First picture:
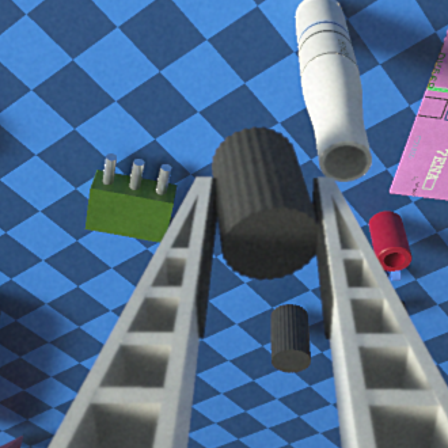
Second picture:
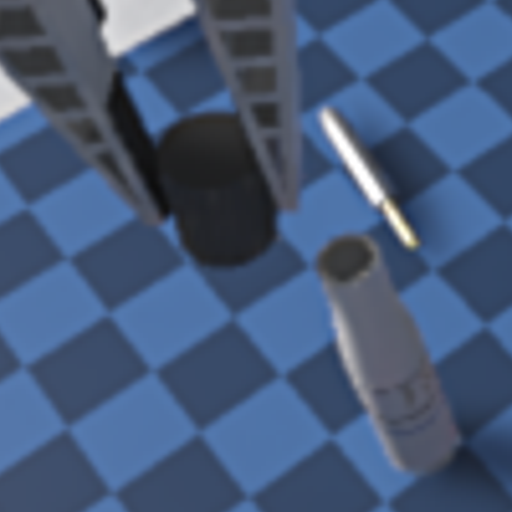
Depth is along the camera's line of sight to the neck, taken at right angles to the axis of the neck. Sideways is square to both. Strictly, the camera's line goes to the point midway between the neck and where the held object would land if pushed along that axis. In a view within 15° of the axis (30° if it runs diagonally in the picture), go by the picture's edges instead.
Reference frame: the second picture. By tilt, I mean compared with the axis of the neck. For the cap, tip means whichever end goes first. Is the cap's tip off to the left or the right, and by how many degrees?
The left, 8°

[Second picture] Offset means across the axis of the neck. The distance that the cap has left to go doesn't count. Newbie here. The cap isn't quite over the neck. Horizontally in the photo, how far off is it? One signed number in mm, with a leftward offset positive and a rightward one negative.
+19 mm

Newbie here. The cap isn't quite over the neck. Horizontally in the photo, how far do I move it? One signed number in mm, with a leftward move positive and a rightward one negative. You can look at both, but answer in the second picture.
-19 mm

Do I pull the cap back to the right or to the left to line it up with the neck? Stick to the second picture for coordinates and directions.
right

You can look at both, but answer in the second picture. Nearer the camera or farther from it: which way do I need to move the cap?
Nearer the camera.
